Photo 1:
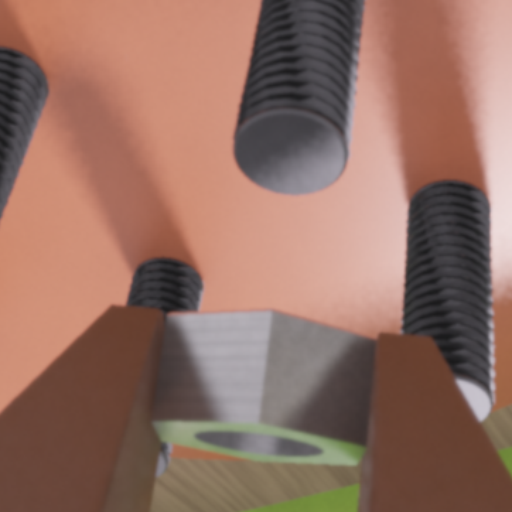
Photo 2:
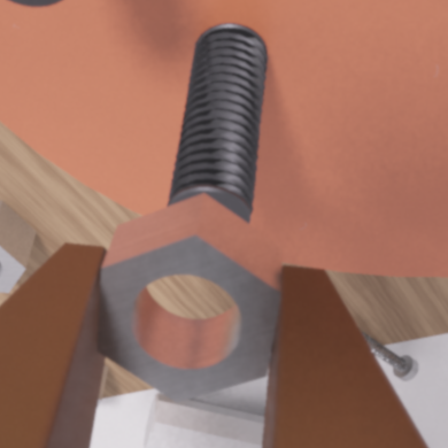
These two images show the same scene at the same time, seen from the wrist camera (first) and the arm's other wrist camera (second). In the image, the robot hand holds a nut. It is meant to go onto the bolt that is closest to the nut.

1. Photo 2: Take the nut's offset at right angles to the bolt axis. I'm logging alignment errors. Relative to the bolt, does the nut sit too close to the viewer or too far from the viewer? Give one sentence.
It sits too close to the viewer.
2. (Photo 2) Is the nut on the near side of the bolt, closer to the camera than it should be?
Yes
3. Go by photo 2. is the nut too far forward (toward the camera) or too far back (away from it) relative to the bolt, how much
too far forward, 9 mm
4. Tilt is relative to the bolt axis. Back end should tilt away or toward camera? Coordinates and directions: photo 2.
away
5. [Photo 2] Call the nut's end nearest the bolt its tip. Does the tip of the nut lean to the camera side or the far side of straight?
It leans to the far side, by 24°.
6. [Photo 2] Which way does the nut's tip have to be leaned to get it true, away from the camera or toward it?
Toward
